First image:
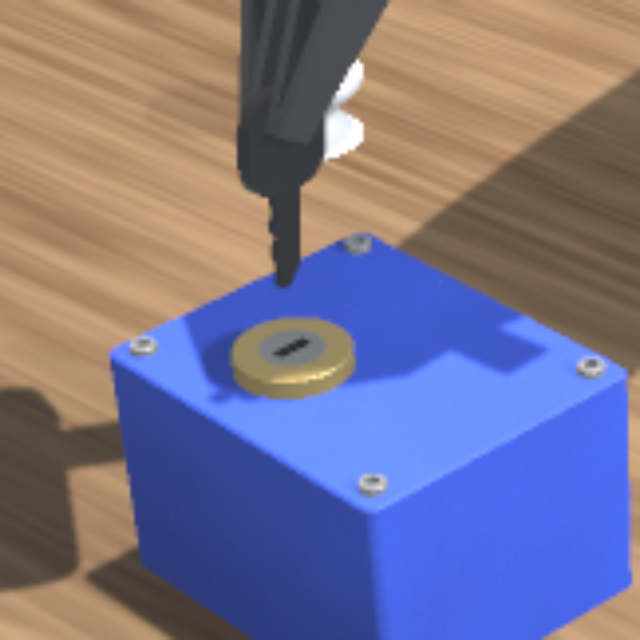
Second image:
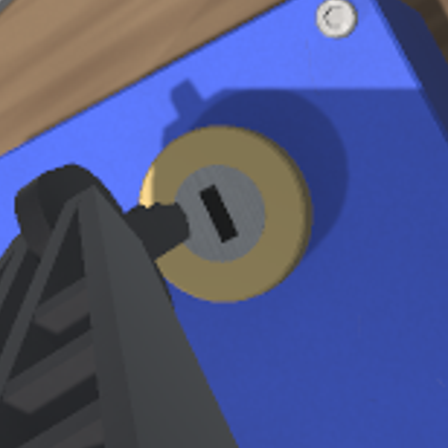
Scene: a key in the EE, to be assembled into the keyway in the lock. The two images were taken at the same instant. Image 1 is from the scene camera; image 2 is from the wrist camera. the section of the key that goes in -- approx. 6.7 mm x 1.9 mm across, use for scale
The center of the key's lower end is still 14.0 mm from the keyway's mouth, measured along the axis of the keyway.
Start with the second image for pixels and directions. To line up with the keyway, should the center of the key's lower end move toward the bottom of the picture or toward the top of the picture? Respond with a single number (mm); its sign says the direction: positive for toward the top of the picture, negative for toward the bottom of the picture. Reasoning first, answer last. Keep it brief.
Tip at (176, 213), keyway at (218, 213)
Gap along the axis ≈ 14.0 mm
Pushed straight in, it lands at (211, 208)
Its miss has a component of 5.8 px toward the top of the picture
Scale that way ≈ 7.68 px/mm
Offset = 5.8 / 7.68 = 0.8 mm
Answer: -0.8
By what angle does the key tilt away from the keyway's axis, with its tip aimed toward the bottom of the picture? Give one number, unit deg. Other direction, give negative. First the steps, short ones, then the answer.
Tip at (176, 213)
10 mm back along its center line: (152, 226)
If it were straight, that would be at (147, 217)
The difference has a component of 9.8 px toward the bottom of the picture
At about 8.83 px/mm, that's 9.8 / 8.83 = 1.1 mm
Its rear end leans asin(1.1 / 10) = 6° that way, so its tip points toward the top of the picture
Answer: -6
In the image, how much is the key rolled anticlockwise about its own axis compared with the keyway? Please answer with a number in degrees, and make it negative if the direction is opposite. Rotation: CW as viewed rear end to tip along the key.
6
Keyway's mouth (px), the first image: (291, 347)
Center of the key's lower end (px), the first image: (282, 285)
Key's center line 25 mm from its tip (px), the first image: (282, 157)
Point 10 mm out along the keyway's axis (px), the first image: (286, 301)
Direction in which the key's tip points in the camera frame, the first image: [-0.05, 0.81, 0.59]
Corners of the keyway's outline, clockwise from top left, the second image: (198, 192), (214, 183), (239, 235), (222, 243)
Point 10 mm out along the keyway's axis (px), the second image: (194, 217)
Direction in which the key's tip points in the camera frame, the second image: [0.35, 0.02, 0.94]
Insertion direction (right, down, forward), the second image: [0.39, 0.12, 0.91]
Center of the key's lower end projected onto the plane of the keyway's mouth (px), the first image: (289, 351)
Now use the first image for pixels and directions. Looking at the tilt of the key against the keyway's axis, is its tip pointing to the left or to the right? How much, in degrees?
Left, 5°
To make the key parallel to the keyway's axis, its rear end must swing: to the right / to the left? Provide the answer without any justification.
Left
